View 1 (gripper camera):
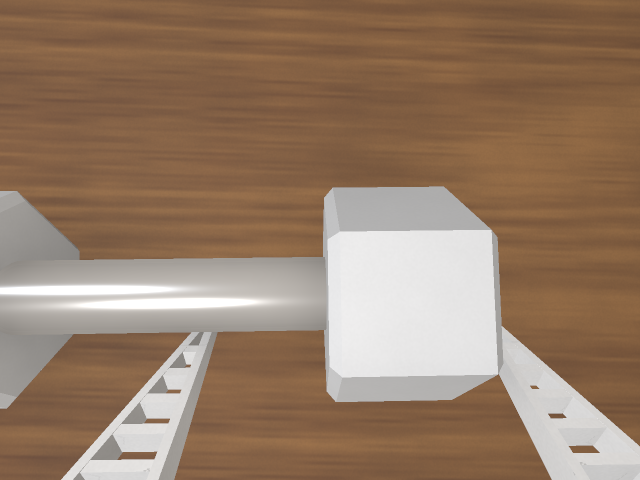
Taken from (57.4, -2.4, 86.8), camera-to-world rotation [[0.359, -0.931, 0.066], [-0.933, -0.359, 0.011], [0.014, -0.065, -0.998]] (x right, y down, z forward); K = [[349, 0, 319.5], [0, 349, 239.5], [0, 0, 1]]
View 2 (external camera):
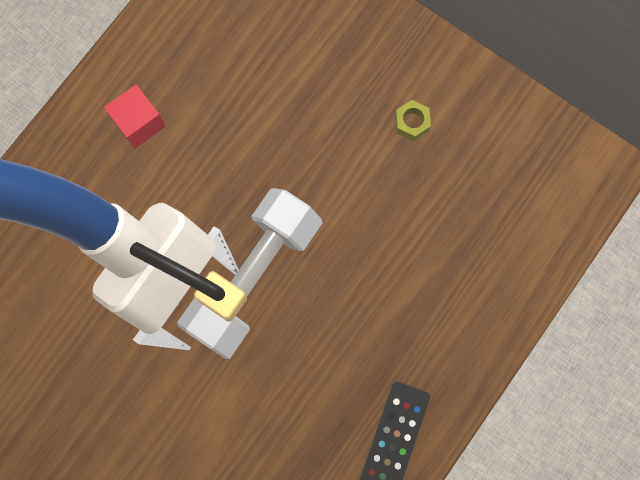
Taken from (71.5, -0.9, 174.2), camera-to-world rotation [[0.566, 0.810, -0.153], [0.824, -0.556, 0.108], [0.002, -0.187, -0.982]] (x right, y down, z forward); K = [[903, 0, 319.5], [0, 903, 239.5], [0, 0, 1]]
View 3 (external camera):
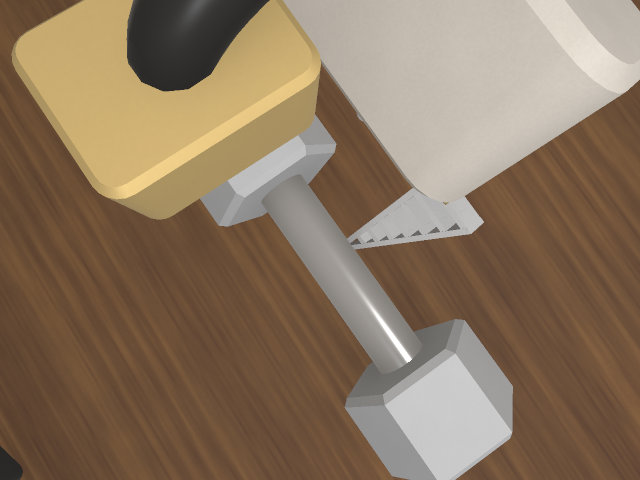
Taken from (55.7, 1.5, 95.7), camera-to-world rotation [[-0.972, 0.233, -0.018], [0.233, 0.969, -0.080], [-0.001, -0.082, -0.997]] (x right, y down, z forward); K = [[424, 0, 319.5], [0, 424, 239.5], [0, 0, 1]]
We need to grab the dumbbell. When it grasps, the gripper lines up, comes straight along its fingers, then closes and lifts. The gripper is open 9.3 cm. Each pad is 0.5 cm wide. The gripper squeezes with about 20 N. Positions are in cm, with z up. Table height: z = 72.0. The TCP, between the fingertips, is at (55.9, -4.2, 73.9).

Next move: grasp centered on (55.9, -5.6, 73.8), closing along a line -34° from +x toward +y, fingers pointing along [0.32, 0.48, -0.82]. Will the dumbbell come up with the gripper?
No

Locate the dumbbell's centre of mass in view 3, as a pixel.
(340, 272)
